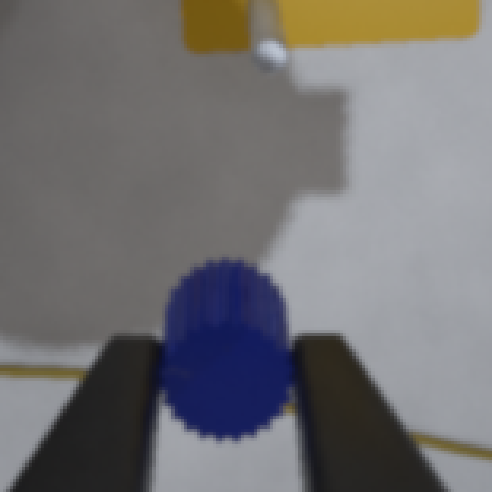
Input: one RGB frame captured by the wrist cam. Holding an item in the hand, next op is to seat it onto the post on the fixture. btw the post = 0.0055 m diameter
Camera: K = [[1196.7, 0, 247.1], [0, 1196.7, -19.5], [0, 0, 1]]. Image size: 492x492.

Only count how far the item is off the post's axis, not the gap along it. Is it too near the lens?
No
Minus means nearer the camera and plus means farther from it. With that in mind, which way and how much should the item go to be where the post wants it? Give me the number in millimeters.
-31.5 mm
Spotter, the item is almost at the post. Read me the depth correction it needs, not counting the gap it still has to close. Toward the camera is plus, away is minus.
+31.5 mm
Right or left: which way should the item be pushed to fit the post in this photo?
It should be pushed to the right.
